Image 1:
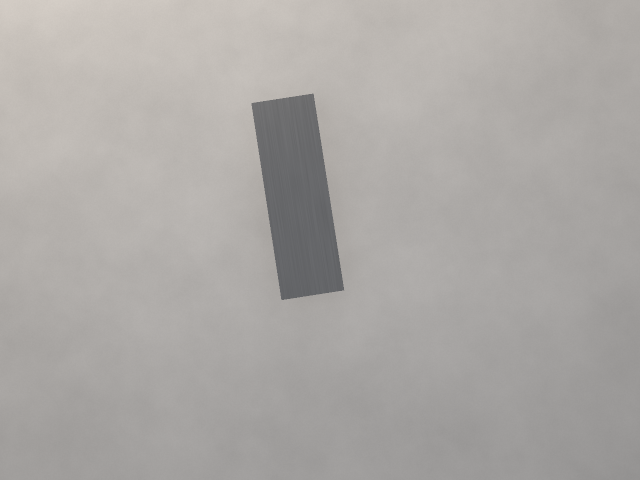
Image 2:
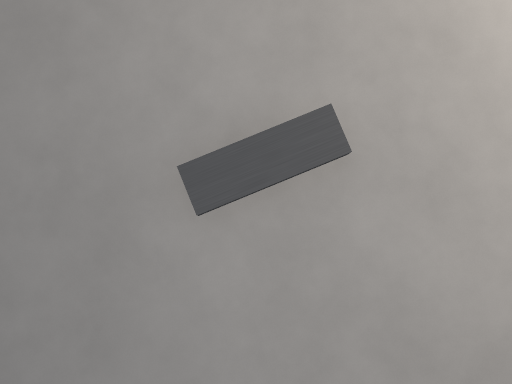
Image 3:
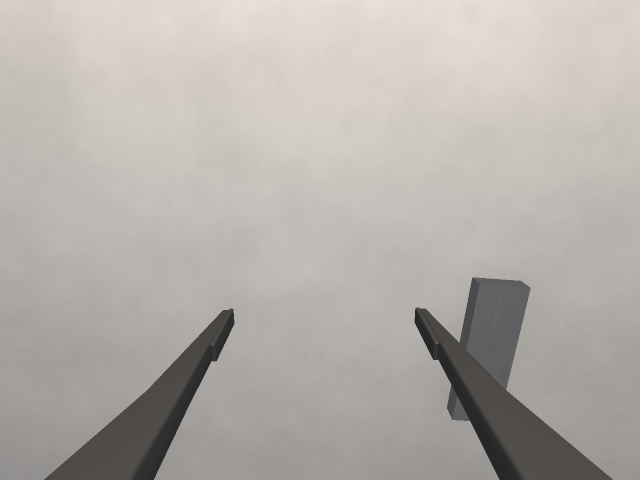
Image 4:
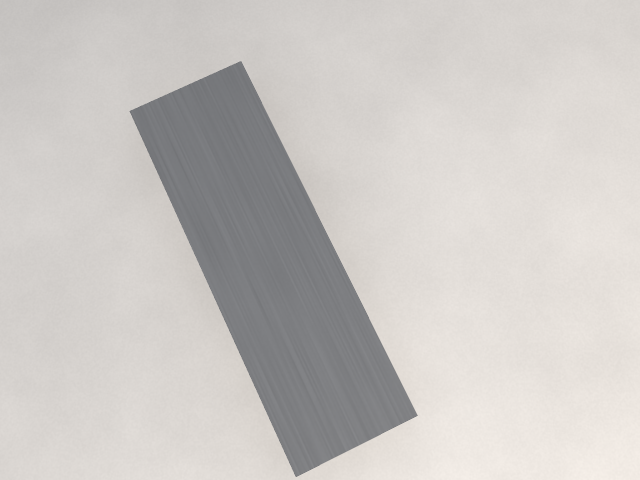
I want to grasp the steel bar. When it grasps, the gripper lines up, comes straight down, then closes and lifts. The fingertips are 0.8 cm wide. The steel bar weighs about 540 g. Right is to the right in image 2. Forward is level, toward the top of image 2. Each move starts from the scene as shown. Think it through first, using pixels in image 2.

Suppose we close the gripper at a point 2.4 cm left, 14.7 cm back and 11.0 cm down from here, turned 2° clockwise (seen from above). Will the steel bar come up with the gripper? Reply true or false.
Open fingertips: (234, 94) and (283, 195)
Their height above the table: 0.9 cm
Way in: clear.
The fingers overlap it by 0.5 cm from their tips.
Width at the pads: 3.9 cm
Once gripped, the pads press on it head-on.
Weight: about 540 g
Center of mass: (264, 160), 0.1 cm horizontally from the middle of where it's gripped
The pads can hold that.
Answer: true

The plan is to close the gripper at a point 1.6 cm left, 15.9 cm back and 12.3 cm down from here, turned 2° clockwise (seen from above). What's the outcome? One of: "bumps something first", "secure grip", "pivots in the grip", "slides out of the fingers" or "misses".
Open fingertips: (246, 114) and (293, 211)
Their height above the table: -0.4 cm
Way in: a finger hits the table at (249, 110).
Answer: bumps something first

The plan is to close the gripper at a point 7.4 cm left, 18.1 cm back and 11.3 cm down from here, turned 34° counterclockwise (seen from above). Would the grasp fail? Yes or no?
Open fingertips: (143, 163) and (241, 217)
Their height above the table: 0.7 cm
Way in: clear.
The fingers overlap it by 0.8 cm from their tips.
They meet a corner or a slope.
That's too steep for friction to hold.
Answer: Yes

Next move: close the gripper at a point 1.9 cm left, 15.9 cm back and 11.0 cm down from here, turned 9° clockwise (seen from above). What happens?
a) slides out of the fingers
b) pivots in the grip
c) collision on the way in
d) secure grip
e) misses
Open fingertips: (248, 107) and (283, 214)
Their height above the table: 1.0 cm
Way in: clear.
The fingers overlap it by 0.5 cm from their tips.
Width at the pads: 3.9 cm
Once gripped, the pads press on it head-on.
Weight: about 540 g
Center of mass: (264, 160), 0.1 cm horizontally from the middle of where it's gripped
The pads can hold that.
Answer: d
